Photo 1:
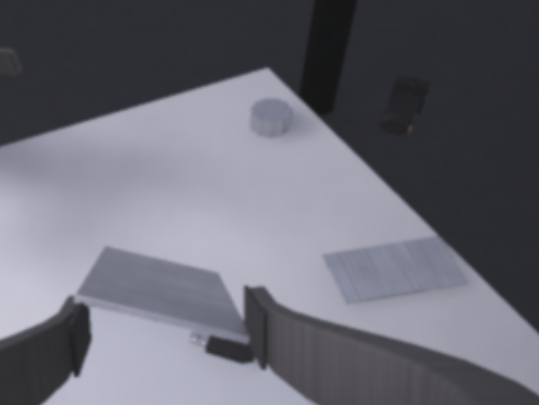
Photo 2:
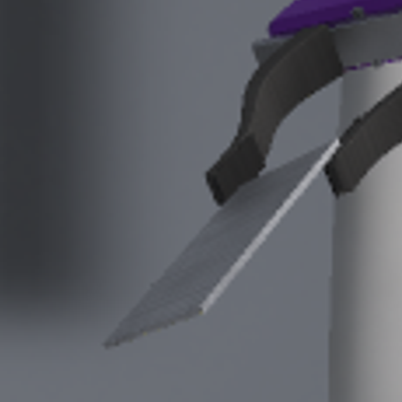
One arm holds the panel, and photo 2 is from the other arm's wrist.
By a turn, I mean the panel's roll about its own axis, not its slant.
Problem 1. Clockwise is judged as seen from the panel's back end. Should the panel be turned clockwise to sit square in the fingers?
no
